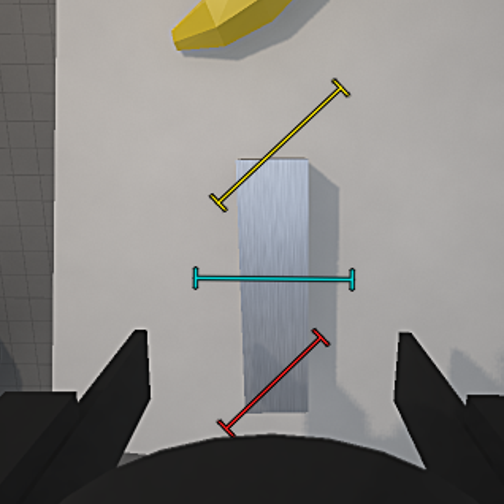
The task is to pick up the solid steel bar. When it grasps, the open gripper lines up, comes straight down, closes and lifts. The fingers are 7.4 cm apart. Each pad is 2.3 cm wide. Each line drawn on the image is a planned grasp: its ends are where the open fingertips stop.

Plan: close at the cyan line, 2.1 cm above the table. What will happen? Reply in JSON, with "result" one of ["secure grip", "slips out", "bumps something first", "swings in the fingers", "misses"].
{"result": "secure grip"}
